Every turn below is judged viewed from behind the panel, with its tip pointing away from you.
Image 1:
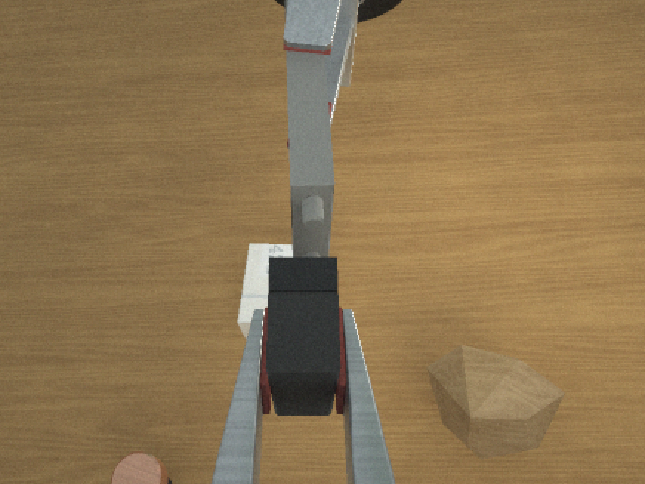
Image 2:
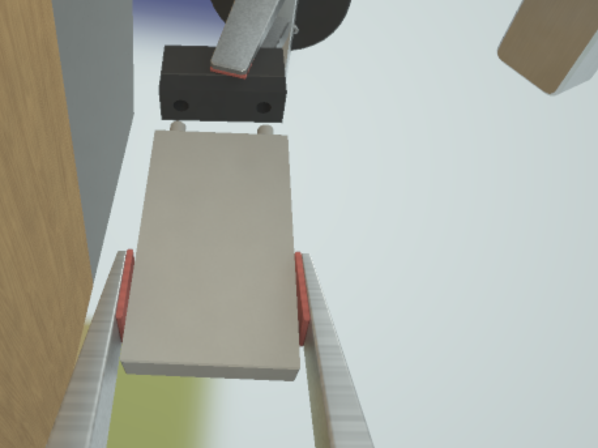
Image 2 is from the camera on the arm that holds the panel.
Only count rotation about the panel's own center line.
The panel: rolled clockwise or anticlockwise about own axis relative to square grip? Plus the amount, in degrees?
0 degrees

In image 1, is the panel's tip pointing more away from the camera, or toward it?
toward
